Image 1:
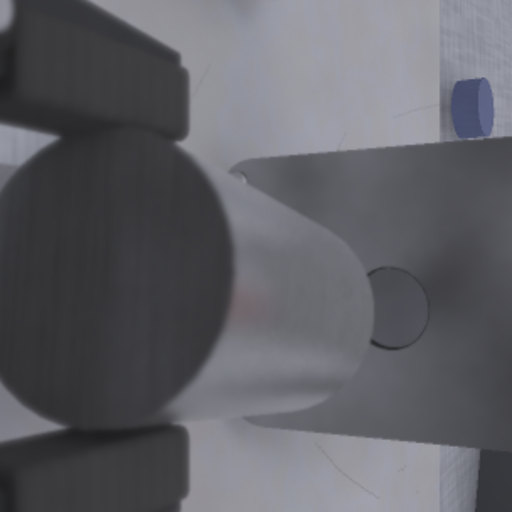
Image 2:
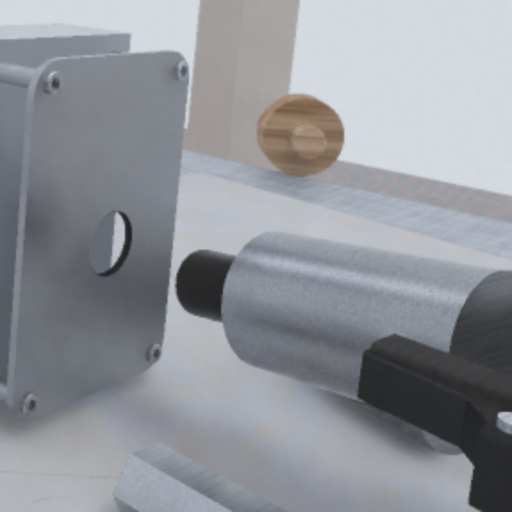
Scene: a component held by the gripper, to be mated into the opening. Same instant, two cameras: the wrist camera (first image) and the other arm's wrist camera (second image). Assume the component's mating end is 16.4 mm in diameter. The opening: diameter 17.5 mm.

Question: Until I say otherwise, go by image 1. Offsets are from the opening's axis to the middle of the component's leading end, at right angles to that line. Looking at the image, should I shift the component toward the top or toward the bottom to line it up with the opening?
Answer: Shift it toward the bottom of the image.
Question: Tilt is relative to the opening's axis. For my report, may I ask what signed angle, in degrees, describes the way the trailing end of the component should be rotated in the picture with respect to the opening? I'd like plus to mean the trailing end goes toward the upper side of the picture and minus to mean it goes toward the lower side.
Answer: -8°
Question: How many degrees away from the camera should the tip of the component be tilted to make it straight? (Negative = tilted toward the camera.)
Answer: -12°
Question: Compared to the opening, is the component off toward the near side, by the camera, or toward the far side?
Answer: Toward the far side, 1.7 mm.
